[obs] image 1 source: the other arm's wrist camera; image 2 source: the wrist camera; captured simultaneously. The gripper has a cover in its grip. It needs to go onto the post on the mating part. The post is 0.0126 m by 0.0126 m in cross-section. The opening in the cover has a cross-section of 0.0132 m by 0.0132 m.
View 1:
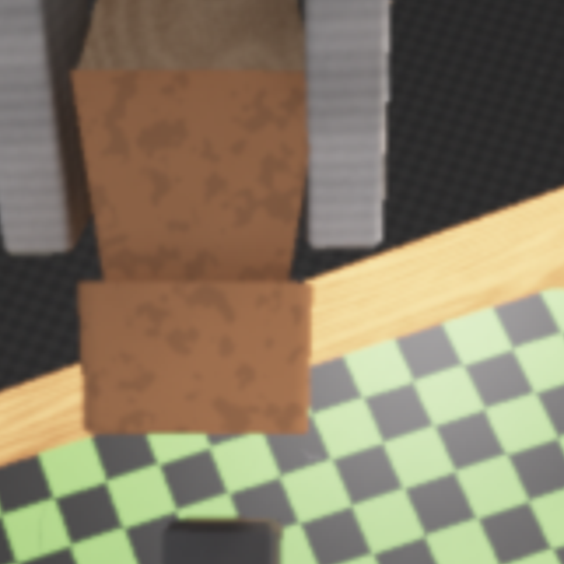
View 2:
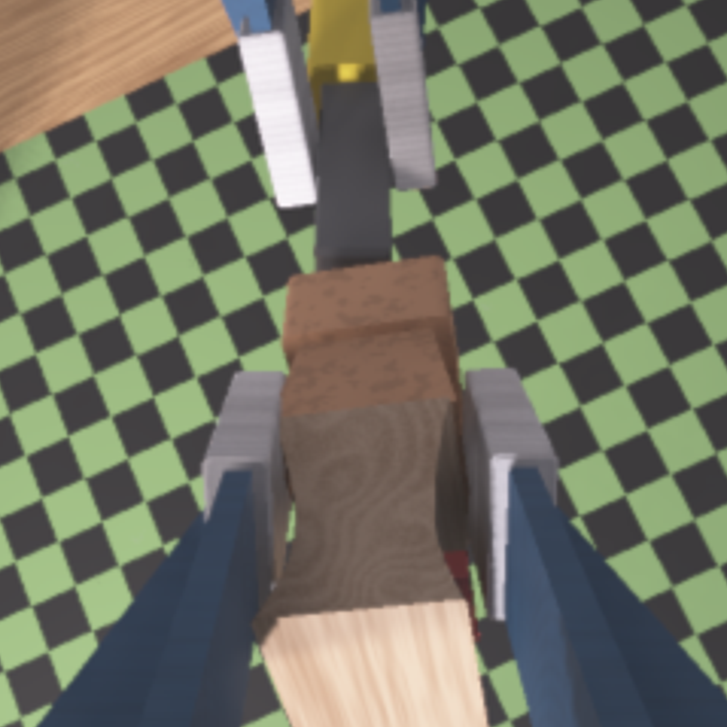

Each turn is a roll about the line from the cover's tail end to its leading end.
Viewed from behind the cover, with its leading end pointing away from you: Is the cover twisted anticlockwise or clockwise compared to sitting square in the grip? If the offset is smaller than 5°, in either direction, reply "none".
anticlockwise
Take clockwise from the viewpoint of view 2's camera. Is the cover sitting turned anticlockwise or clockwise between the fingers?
anticlockwise
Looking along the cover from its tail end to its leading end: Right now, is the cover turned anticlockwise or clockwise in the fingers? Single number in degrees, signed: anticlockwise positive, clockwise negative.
+9
